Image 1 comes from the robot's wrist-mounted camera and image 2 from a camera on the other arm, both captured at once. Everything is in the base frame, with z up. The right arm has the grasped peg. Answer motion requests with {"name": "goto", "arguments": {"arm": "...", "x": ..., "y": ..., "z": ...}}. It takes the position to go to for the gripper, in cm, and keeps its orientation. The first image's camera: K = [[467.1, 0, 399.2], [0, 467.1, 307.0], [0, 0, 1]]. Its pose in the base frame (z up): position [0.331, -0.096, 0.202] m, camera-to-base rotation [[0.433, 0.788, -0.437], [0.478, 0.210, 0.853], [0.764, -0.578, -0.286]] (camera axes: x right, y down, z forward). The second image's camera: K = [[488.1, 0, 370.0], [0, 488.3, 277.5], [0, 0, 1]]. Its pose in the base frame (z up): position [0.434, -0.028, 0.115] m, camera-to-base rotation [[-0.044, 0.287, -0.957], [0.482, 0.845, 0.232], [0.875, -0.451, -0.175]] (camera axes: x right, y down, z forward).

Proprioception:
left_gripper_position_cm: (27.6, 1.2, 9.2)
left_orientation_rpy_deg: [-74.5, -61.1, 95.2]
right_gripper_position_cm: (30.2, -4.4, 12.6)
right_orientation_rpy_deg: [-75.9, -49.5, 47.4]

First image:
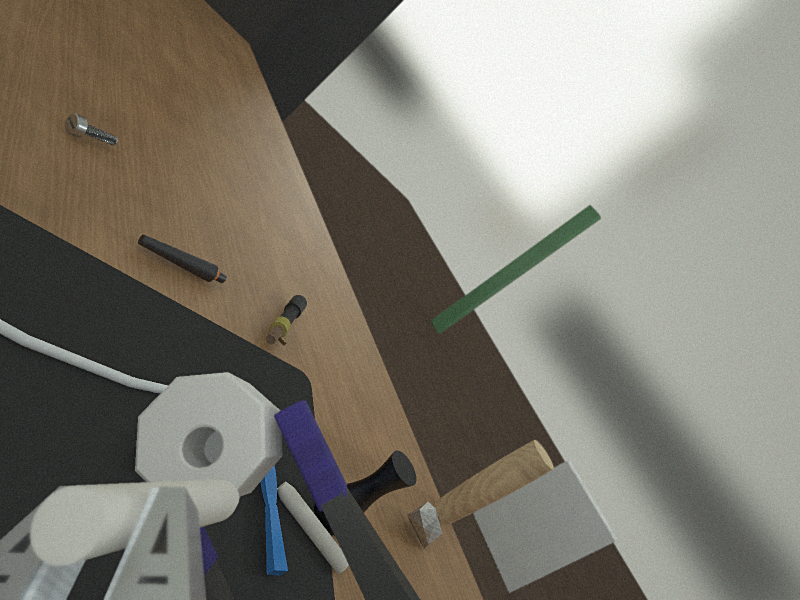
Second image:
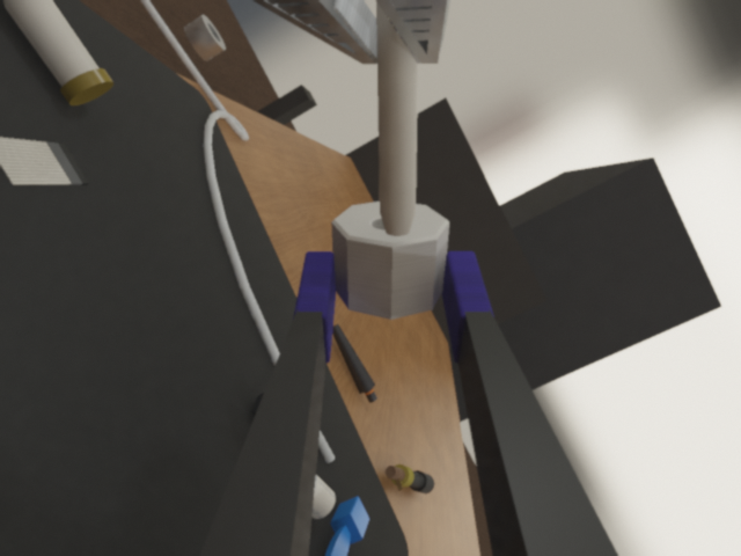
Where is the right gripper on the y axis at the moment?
-4.4 cm

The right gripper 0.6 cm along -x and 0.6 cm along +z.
{"name": "goto", "arguments": {"arm": "right", "x": 29.6, "y": -4.4, "z": 13.2}}

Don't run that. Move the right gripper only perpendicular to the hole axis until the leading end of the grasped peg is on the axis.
{"name": "goto", "arguments": {"arm": "right", "x": 28.7, "y": -4.8, "z": 12.5}}
